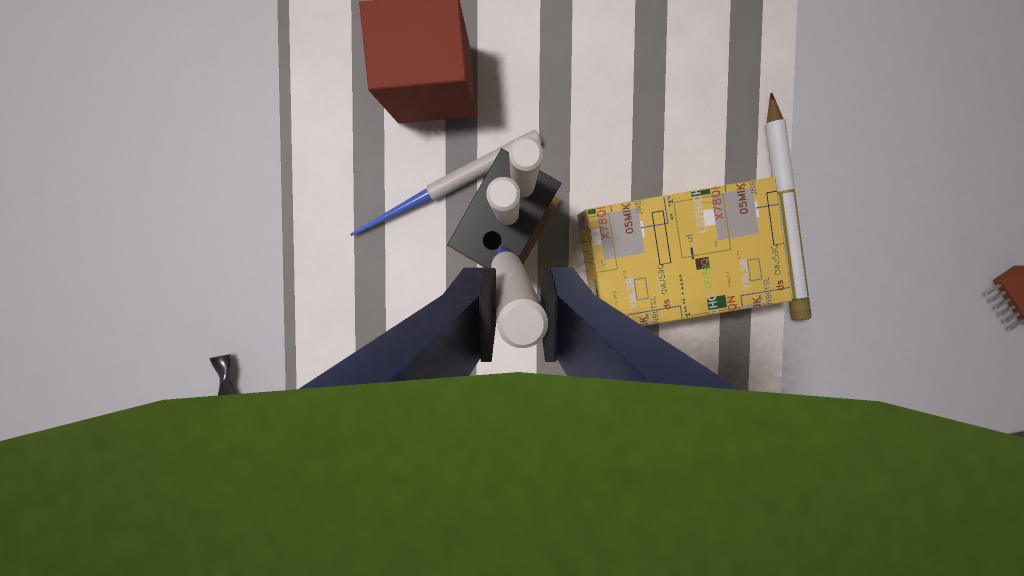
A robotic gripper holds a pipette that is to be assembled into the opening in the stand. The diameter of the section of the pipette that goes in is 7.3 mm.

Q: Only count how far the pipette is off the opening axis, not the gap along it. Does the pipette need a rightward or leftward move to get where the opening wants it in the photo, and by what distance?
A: Leftward, 4 mm
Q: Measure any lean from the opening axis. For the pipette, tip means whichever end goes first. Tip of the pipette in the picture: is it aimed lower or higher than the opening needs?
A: higher
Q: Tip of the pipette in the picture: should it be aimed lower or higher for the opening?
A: lower
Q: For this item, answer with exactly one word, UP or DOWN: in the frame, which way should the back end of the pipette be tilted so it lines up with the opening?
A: UP
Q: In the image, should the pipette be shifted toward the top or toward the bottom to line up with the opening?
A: Toward the top
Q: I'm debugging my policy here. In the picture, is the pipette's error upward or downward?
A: Downward
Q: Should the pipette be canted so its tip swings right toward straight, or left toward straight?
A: Right
